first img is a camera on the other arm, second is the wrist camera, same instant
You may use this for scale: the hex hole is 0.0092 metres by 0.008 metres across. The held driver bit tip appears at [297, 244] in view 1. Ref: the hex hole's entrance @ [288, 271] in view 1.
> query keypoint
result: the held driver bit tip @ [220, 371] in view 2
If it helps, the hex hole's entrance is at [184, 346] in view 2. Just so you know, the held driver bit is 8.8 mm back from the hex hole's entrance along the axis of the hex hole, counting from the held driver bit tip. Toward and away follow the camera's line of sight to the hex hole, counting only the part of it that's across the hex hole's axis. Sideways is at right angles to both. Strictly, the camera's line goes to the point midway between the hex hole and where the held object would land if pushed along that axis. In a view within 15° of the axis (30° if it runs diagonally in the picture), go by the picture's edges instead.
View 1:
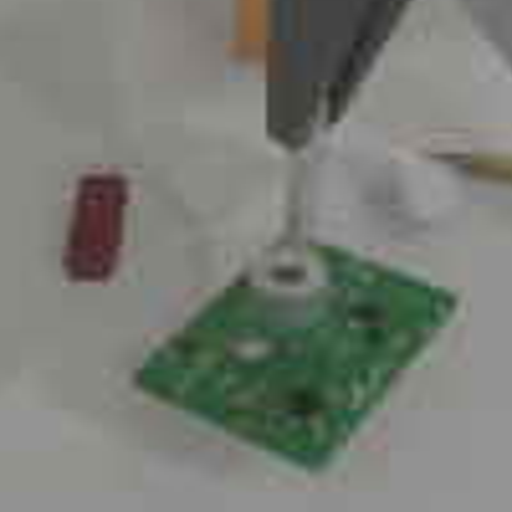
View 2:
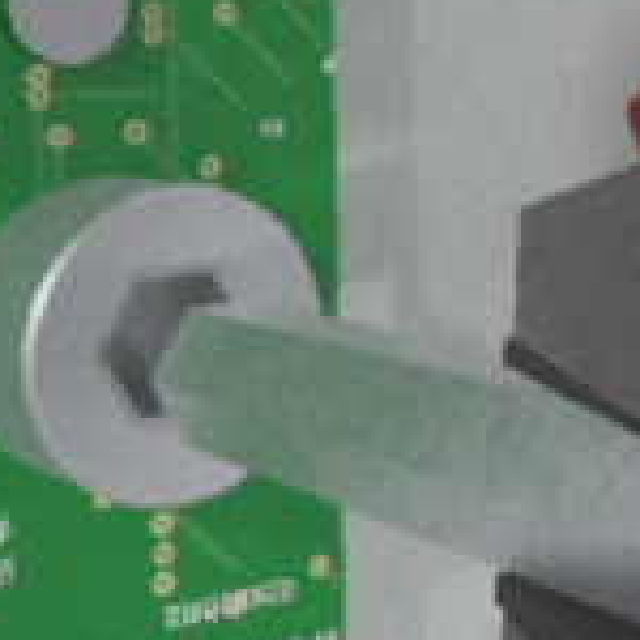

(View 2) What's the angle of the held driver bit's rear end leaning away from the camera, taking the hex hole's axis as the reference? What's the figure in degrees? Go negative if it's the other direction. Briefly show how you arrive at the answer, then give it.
If it were straight, the held driver bit would be seen about 29° from end-on
It's seen about 26° from end-on
Its rear end leans 29 - 26 = 3° towards the camera, so its tip points away from the camera
Final answer: -3
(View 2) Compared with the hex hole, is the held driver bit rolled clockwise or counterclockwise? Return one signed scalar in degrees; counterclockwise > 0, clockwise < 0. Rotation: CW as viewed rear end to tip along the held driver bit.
-2
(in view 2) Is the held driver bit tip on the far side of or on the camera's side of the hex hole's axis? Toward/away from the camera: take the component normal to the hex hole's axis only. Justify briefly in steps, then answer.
View 2: tip at [220, 371], hex hole at [184, 346]
View 1: tip at [297, 244], hex hole at [288, 271]
Let g be the gap along the axis, d the offset away from view 2's camera, and s the offset downward in view 2
s ≈ 0.8 mm
In view 2 it looks 2.2 mm out along the axis: 0.46 g + 0.89 d - 0.01 s = 2.2
In view 1 it looks 6.3 mm out along the axis: 0.79 g + 0.47 d + 0.38 s = 6.3
Solving: g = 8.8 mm, d = -2.1 mm
Final answer: Camera's side
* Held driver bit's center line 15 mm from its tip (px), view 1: [302, 192]
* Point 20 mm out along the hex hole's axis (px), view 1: [291, 202]
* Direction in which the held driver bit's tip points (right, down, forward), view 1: [-0.05, 0.80, 0.59]
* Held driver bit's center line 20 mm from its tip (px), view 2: [411, 429]
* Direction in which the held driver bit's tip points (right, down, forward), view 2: [-0.62, 0.02, 0.78]
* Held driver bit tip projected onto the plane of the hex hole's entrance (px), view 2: [148, 351]
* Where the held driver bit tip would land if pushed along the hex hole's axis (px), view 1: [296, 274]
